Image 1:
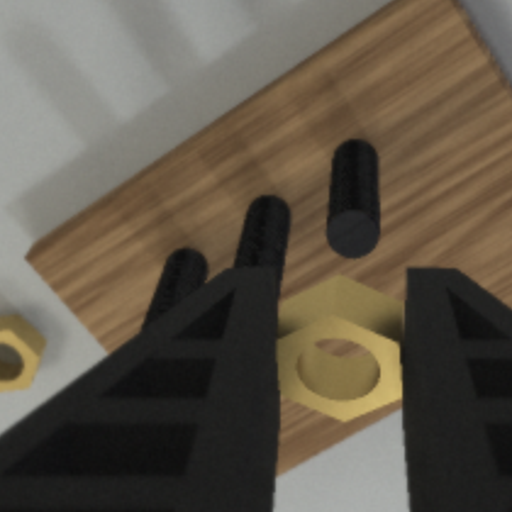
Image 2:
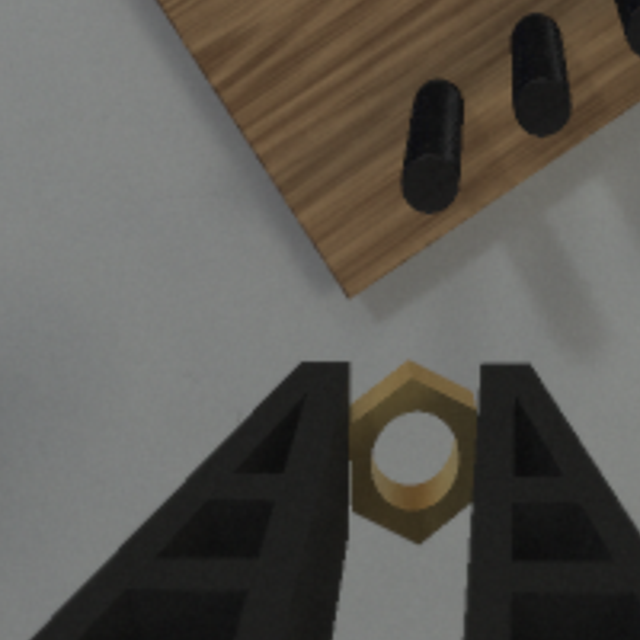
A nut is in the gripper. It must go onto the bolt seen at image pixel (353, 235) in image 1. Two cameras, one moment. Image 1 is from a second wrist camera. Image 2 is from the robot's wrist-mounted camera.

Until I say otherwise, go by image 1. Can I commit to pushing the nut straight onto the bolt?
No. Tilt the nut's tail end 5 degrees right and 12 degrees towards the camera, pivoting on its leading end. Move the nut 8.4 mm away from the camera. Then push it straight on.
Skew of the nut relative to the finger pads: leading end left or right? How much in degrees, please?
7 degrees right
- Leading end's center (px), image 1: (345, 327)
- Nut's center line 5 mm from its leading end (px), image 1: (340, 358)
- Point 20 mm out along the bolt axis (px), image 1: (351, 297)
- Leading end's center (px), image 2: (412, 437)
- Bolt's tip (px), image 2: (429, 185)
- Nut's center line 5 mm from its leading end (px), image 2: (414, 454)
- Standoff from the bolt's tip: 44.1 mm
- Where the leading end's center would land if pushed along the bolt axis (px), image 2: (430, 250)
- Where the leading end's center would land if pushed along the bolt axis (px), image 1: (351, 179)
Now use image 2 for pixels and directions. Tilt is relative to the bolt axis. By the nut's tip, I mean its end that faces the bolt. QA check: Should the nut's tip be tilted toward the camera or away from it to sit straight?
The tip should be tilted 12° toward the camera.
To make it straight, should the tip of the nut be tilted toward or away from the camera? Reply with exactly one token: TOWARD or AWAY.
TOWARD
